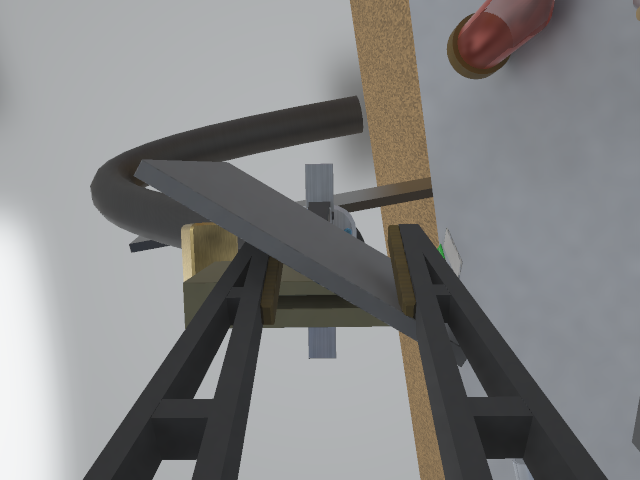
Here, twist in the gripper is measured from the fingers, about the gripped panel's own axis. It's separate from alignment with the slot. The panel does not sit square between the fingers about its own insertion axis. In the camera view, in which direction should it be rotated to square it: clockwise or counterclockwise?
Counterclockwise
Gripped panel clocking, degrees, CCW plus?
-32°
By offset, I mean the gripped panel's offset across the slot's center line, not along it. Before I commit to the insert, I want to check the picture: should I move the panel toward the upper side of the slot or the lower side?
Move it toward the lower side in the picture.
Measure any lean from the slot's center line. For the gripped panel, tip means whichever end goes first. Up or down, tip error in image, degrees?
Up 2°
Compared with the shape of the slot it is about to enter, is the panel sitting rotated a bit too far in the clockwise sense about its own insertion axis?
Yes
